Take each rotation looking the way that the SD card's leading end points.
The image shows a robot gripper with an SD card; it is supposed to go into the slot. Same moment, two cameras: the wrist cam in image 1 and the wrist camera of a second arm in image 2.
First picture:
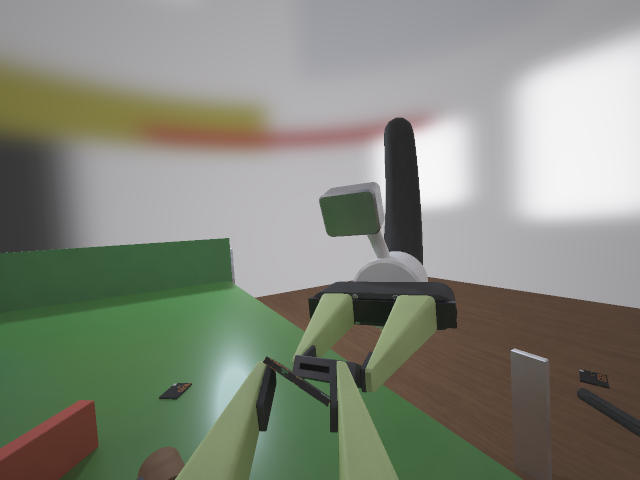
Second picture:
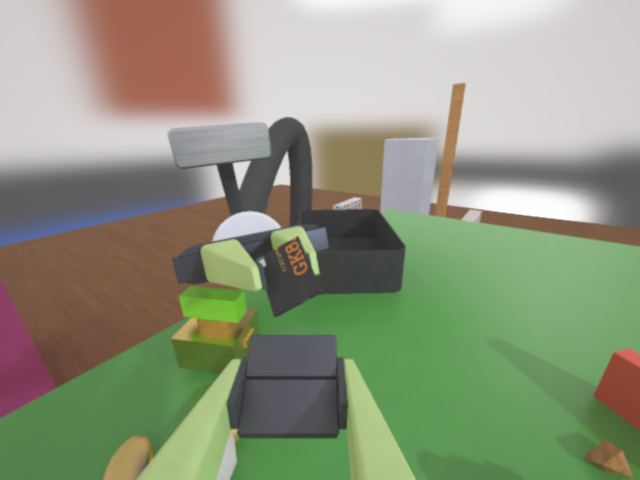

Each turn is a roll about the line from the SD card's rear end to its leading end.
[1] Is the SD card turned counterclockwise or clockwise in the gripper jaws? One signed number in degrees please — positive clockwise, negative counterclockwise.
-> 30

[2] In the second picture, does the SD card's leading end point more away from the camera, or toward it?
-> Toward

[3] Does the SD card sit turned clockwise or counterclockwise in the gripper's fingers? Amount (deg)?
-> Clockwise, 30 degrees
